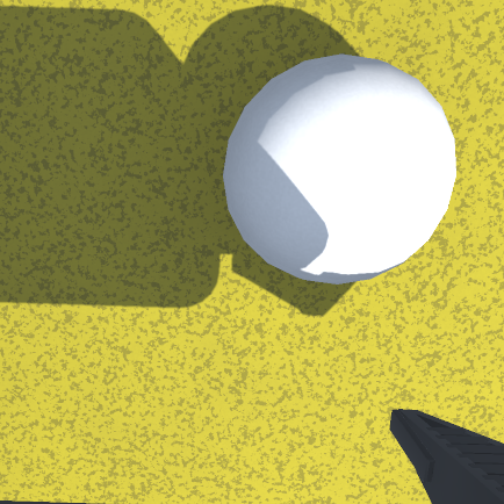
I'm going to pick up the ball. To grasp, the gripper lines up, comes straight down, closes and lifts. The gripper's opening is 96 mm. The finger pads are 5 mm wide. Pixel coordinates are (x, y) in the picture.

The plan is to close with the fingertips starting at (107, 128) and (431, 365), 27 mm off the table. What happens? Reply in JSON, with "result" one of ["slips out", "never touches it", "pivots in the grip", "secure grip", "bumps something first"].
{"result": "slips out"}
